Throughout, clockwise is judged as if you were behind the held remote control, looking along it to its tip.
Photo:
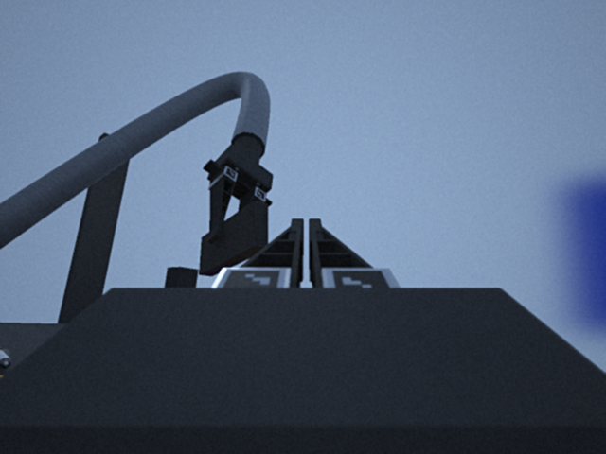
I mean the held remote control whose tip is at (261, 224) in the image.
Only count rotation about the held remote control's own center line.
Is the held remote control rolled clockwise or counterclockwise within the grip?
clockwise

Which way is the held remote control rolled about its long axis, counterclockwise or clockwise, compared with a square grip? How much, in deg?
clockwise, 18 deg
